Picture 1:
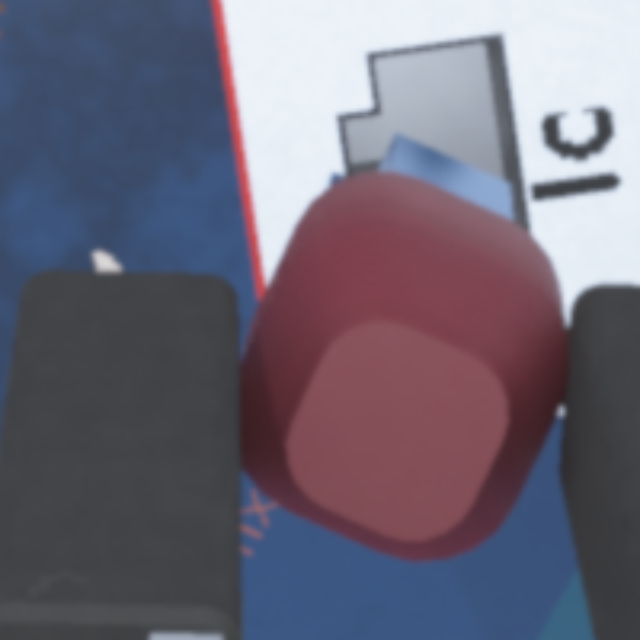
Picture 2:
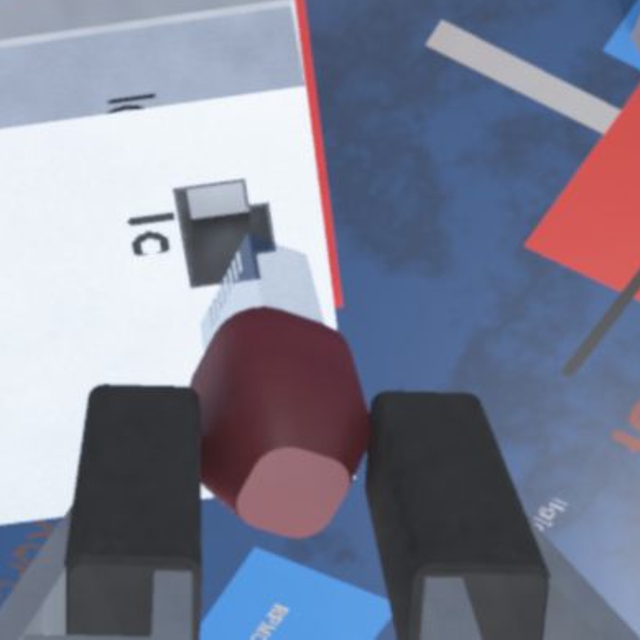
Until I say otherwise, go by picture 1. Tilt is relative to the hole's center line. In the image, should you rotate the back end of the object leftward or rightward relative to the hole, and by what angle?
Rightward, 3.4°
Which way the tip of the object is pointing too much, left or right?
It points too much to the right.
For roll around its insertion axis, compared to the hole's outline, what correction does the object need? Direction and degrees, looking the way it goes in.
Counterclockwise 32.6°
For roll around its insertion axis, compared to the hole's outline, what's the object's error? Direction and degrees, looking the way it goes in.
Clockwise 32.6°
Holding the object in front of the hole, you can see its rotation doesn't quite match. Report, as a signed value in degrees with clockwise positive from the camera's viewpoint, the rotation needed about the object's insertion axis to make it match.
-32.6 degrees
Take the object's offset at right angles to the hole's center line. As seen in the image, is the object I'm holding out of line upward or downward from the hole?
downward
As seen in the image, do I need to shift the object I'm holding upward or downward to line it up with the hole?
upward
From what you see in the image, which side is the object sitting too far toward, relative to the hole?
The left
